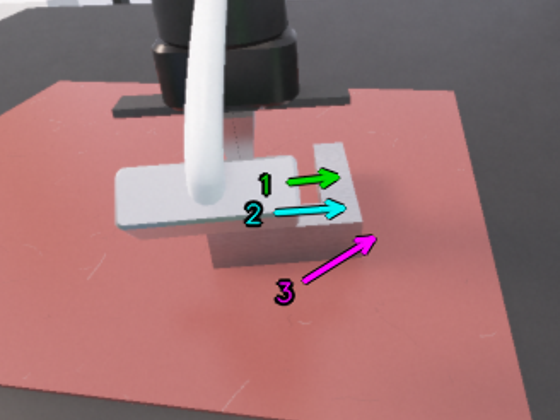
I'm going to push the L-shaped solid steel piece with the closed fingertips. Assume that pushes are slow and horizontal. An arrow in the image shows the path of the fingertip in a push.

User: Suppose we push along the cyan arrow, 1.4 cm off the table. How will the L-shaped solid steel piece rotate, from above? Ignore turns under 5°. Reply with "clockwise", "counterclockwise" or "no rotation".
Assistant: no rotation

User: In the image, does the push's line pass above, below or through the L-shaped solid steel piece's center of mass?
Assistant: Through it

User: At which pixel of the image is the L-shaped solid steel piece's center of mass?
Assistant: (309, 210)

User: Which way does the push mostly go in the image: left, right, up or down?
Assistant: right

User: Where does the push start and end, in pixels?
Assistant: From (276, 212) to (341, 208)
